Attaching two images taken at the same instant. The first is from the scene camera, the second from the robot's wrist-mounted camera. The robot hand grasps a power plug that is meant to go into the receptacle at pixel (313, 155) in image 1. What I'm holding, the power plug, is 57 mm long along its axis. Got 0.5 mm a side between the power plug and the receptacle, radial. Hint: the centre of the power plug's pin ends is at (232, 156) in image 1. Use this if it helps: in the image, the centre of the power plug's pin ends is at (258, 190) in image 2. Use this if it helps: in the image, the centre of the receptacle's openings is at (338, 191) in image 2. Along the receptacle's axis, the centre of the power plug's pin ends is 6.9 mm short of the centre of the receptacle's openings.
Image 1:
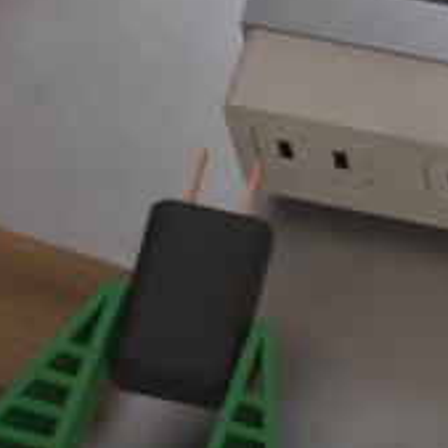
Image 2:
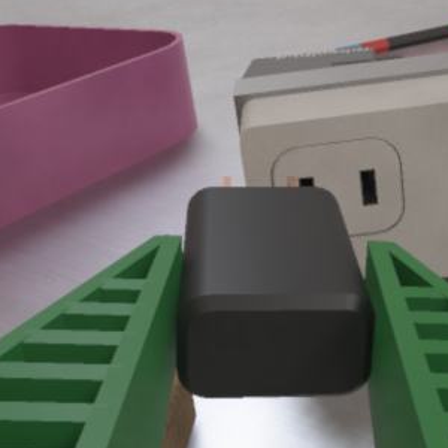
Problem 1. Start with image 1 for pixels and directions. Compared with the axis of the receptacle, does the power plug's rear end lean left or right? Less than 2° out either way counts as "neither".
Right

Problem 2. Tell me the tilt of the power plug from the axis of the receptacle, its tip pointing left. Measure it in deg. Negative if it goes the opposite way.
3

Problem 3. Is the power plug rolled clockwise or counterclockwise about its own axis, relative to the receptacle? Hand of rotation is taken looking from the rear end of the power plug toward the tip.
Clockwise

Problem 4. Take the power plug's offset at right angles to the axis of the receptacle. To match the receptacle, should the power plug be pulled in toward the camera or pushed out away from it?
Pushed out
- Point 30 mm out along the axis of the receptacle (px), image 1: (275, 272)
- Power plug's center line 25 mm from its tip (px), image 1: (205, 255)
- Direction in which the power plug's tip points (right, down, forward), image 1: [0.15, -0.89, 0.42]
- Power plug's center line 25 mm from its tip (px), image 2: (265, 246)
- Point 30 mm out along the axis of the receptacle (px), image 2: (352, 258)
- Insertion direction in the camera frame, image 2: [-0.03, -0.35, 0.94]
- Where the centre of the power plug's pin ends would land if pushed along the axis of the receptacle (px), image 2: (259, 177)
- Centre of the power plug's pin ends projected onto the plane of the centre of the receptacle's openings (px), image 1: (240, 130)

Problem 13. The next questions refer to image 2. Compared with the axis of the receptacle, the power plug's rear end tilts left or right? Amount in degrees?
3° right

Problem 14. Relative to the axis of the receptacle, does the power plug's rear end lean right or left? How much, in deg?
3° right
